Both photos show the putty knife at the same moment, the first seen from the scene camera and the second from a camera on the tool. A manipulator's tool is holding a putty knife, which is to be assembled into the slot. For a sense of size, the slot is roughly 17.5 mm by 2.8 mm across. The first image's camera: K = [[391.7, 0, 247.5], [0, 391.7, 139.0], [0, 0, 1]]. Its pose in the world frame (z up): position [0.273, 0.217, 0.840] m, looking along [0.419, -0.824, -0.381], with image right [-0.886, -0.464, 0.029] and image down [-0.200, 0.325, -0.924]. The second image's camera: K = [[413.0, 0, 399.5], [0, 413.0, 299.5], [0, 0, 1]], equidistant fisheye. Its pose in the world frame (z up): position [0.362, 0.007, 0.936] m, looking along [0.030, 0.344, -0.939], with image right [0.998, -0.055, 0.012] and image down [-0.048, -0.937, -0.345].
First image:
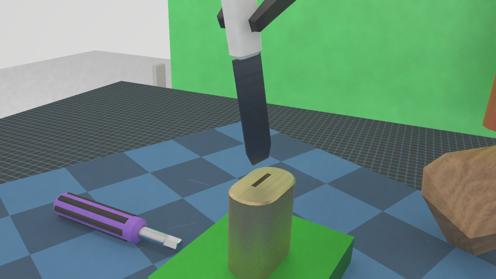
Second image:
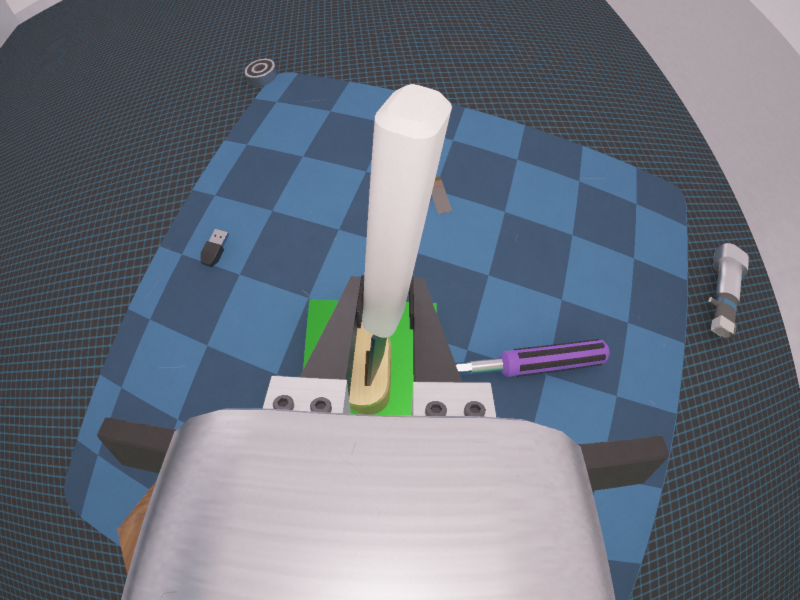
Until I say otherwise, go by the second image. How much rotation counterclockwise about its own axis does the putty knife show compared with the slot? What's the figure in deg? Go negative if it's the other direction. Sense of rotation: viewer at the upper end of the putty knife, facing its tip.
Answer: -21
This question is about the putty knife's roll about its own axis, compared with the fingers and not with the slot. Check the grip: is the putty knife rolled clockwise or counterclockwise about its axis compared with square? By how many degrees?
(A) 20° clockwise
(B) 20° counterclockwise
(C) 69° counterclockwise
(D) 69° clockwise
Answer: A
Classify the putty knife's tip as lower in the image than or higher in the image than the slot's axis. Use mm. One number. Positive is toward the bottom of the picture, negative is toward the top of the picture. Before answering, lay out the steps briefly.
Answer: Tip at (374, 375), slot at (367, 368)
Gap along the axis ≈ 8.2 mm
Pushed straight in, it lands at (375, 378)
Its miss has a component of 10.0 px toward the bottom of the picture
Scale that way ≈ 2.03 px/mm
Offset = 10.0 / 2.03 = 4.9 mm
Answer: 4.9
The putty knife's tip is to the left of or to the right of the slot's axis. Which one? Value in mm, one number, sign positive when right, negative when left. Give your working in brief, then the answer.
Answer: Tip at (374, 375), slot at (367, 368)
Gap along the axis ≈ 8.2 mm
Pushed straight in, it lands at (375, 378)
Its miss has a component of 7.8 px right
Scale that way ≈ 2.07 px/mm
Offset = 7.8 / 2.07 = 3.8 mm
Answer: 3.8
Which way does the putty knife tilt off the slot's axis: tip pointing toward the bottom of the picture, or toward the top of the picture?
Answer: down
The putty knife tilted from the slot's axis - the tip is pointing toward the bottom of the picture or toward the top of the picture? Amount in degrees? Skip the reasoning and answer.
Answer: 9° down
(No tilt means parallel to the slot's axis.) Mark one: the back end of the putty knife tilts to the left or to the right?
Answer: right
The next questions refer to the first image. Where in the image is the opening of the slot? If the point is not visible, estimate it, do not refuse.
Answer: (261, 179)
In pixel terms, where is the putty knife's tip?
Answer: (260, 161)
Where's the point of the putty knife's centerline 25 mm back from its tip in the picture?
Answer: (255, 120)
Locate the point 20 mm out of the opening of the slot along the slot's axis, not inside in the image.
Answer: (263, 146)
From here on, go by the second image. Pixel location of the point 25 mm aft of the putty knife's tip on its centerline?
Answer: (377, 355)
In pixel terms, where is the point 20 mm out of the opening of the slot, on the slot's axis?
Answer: (365, 359)
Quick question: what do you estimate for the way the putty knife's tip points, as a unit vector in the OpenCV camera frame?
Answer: [-0.10, 0.49, 0.87]
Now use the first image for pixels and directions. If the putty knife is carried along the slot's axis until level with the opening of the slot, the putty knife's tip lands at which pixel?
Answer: (259, 174)
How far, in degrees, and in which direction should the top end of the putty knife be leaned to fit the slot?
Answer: 9° to the right
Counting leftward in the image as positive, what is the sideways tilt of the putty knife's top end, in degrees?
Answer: 9°
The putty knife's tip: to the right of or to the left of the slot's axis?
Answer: left
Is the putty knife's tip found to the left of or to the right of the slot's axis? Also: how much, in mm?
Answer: 1.0 mm left
